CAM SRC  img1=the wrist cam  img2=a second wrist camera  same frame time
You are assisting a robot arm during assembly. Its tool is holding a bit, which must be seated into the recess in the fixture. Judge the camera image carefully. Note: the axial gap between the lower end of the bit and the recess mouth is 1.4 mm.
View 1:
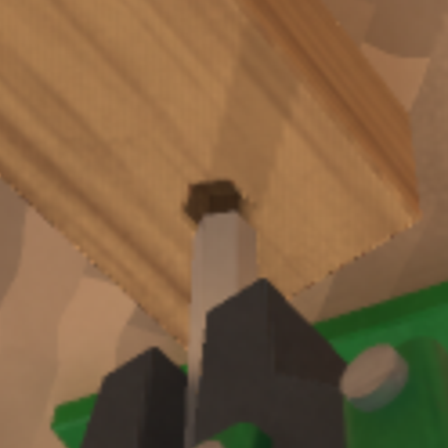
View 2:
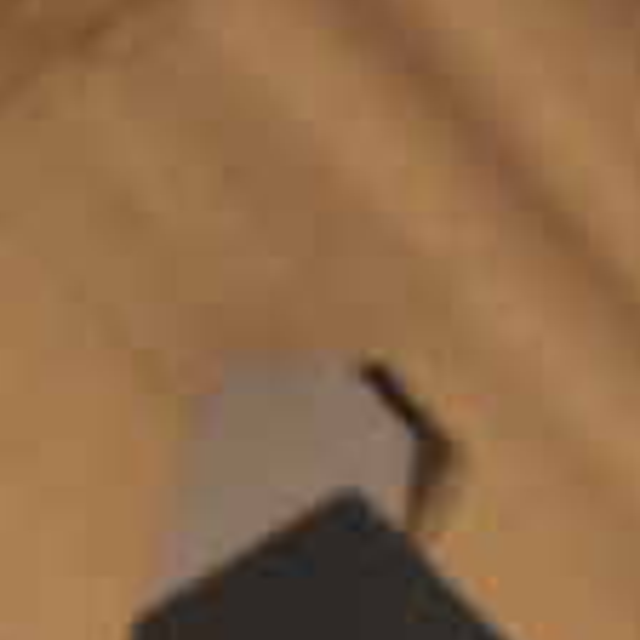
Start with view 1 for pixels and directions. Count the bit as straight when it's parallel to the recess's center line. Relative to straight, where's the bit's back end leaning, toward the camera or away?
It's leaning away from the camera.
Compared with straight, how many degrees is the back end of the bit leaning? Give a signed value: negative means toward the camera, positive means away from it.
+4°
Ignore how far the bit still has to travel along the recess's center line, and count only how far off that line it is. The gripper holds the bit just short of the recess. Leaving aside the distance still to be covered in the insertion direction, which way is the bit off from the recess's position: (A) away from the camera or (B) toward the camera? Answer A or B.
A
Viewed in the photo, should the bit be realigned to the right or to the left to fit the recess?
Left
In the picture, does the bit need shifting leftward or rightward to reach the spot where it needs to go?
It needs shifting leftward.
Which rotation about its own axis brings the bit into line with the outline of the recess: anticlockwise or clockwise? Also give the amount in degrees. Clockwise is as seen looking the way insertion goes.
0°
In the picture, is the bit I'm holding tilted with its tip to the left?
Yes
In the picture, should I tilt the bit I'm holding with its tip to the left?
No
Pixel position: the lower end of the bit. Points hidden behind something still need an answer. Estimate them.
[225, 233]
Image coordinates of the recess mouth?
[216, 210]
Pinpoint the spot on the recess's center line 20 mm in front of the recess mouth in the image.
[201, 326]
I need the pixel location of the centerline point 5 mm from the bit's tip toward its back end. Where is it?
[224, 263]
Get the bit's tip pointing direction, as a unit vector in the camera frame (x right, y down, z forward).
[-0.06, -0.73, 0.68]
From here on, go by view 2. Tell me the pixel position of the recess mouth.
[333, 471]
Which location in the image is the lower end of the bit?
[296, 442]
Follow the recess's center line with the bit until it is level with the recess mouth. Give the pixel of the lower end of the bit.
[298, 414]
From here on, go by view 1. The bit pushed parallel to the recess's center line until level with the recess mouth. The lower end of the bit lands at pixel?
[225, 225]
